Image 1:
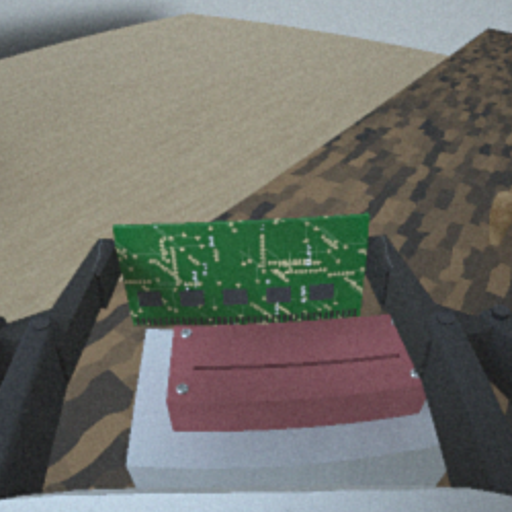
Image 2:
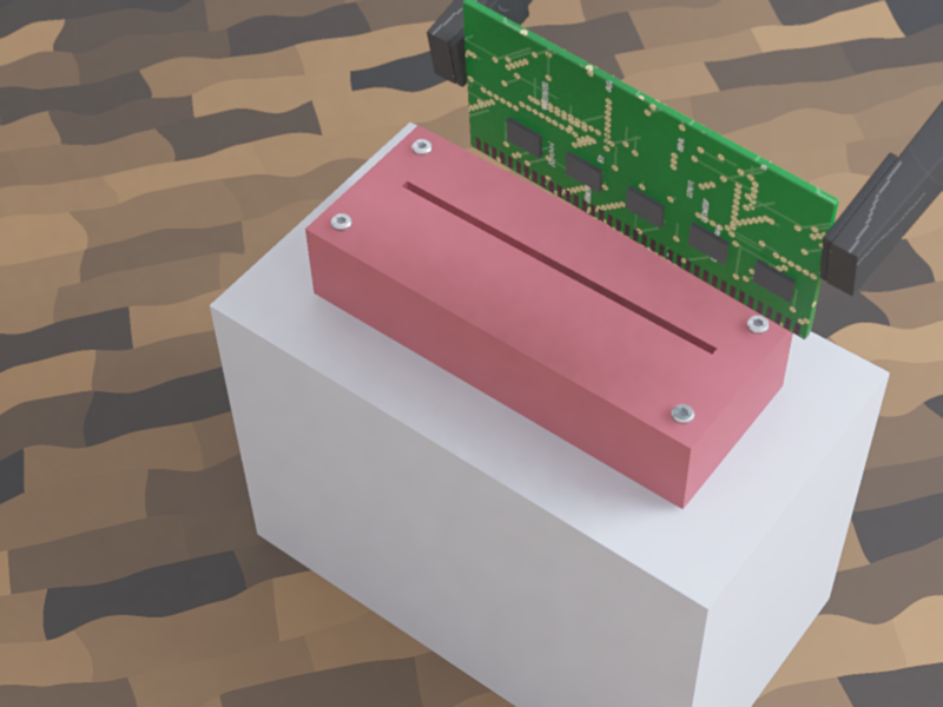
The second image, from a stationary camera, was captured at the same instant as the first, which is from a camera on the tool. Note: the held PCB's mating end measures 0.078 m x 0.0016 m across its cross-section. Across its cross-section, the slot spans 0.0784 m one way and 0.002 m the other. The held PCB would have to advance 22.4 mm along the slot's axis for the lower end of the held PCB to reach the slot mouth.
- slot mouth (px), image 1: [299, 364]
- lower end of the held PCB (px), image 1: [246, 323]
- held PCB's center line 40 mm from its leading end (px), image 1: [240, 222]
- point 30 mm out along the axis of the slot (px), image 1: [306, 308]
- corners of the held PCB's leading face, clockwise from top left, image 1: [139, 323], [354, 314], [355, 317], [138, 326]
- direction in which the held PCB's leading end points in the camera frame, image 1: [0.04, 0.93, 0.36]
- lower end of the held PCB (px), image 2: [633, 237]
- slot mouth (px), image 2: [553, 264]
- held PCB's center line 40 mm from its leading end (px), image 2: [642, 96]
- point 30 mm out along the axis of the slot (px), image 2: [555, 160]
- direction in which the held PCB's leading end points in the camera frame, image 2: [0.04, 0.55, 0.83]
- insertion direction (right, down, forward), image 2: [0.02, 0.62, 0.78]
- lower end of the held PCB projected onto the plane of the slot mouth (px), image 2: [627, 312]
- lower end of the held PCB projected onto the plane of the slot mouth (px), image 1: [246, 363]

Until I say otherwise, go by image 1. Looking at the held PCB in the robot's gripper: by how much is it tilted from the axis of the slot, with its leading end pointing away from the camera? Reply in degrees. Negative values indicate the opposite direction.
-4.4

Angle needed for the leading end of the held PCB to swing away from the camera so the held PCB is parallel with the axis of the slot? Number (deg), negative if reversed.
+4.4

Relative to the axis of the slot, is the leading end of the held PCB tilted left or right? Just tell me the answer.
right

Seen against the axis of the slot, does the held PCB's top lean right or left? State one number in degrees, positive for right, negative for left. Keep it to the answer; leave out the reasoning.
-2.9

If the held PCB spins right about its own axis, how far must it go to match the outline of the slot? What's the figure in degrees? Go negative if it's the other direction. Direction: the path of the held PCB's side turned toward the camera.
+1.3

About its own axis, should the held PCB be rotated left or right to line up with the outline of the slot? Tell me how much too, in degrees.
right, 1.3°

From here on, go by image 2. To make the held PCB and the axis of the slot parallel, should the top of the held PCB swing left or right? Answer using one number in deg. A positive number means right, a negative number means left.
+0.6
